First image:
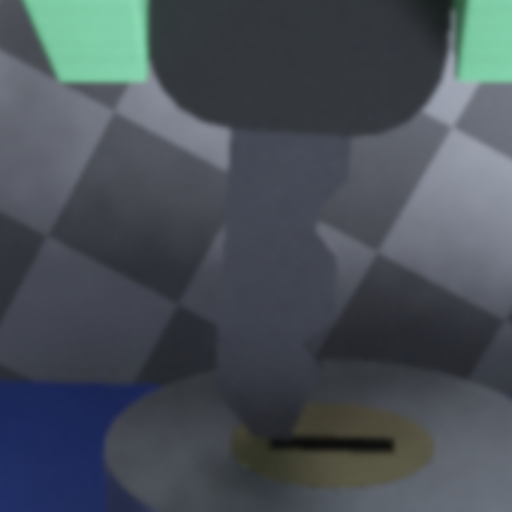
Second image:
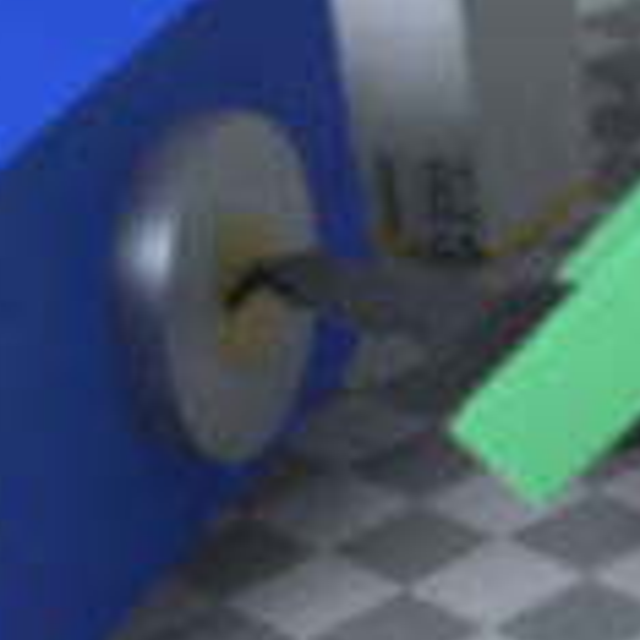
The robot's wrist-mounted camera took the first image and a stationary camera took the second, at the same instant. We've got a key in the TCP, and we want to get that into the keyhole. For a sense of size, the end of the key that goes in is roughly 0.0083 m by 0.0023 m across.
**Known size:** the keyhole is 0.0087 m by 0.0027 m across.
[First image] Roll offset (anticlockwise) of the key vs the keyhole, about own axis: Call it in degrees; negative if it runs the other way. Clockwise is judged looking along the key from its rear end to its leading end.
+2
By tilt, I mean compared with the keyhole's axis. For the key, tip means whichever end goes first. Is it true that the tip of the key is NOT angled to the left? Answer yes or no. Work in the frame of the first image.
no
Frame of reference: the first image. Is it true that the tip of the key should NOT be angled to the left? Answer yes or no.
yes
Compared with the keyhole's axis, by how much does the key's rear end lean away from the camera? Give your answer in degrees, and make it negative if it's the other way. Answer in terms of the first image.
+12
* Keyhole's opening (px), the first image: [332, 444]
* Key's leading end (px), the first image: [272, 434]
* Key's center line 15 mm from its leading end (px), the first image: [285, 220]
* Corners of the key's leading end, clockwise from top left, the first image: [254, 430], [289, 432], [290, 439], [254, 437]
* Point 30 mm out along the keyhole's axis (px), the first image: [342, 18]
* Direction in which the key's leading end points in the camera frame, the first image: [-0.06, 0.98, 0.17]
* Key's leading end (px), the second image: [267, 272]
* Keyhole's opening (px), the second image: [243, 288]
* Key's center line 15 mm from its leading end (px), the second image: [417, 315]
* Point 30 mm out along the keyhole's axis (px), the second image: [554, 305]
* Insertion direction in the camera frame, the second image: [-0.94, -0.06, 0.33]
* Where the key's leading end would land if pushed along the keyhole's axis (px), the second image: [263, 271]
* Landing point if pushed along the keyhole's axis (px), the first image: [272, 440]
